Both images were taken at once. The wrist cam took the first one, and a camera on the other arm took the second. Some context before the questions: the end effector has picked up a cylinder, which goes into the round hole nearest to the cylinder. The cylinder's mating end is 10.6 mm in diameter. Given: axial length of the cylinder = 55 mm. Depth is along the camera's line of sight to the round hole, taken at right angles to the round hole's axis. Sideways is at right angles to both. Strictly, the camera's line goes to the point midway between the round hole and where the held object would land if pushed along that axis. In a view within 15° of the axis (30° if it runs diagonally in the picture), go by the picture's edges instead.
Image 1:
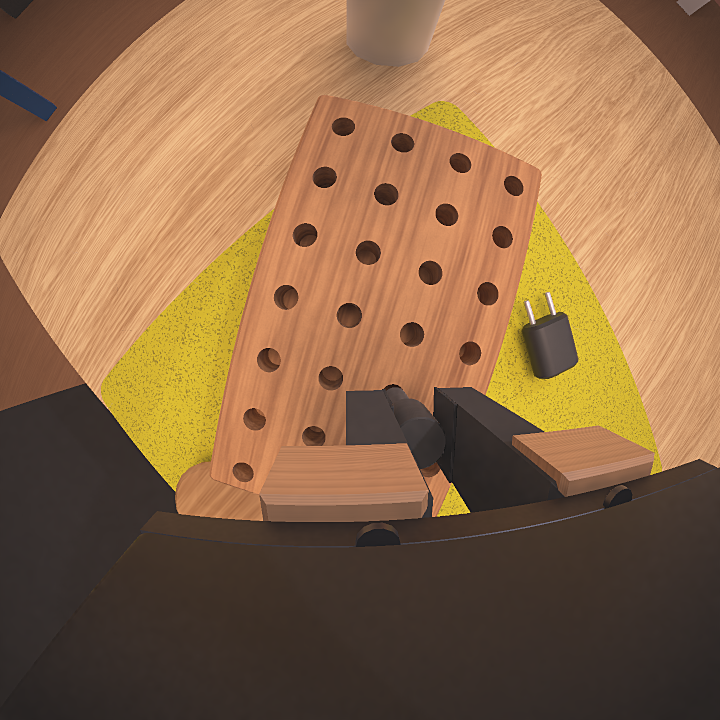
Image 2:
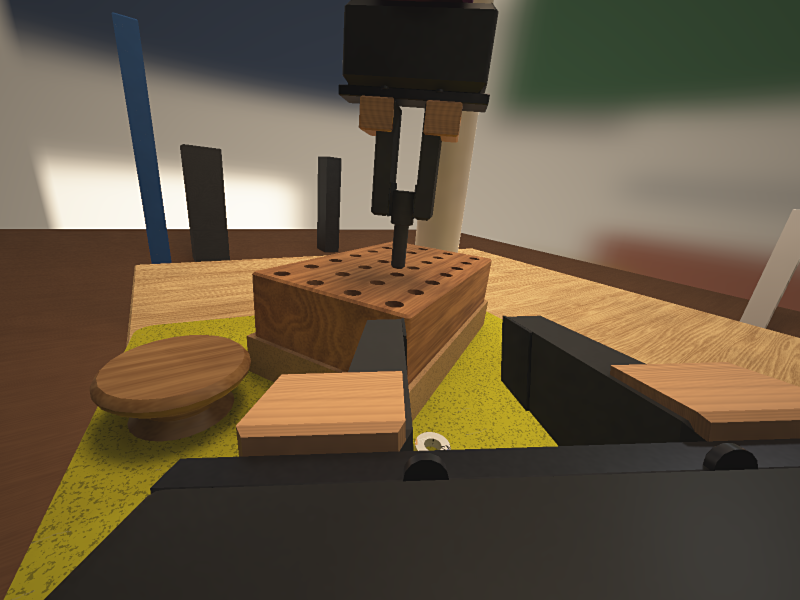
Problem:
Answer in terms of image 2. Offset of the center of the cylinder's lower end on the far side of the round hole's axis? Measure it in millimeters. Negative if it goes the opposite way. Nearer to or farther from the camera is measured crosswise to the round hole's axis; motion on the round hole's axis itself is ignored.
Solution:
0.2
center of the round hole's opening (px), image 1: (392, 396)
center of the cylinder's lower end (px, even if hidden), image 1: (394, 398)
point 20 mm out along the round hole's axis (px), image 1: (399, 407)
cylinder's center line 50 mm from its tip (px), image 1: (416, 438)
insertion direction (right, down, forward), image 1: [-0.02, -0.15, 0.99]
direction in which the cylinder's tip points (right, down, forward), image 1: [-0.02, -0.15, 0.99]
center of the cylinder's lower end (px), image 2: (397, 267)
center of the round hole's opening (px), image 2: (397, 274)
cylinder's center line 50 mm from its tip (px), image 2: (404, 198)
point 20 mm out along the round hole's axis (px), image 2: (399, 248)
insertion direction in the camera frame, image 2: [-0.09, 0.94, 0.32]
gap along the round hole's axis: 5.3 mm
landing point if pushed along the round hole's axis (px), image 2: (397, 274)
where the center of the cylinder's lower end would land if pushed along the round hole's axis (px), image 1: (392, 395)
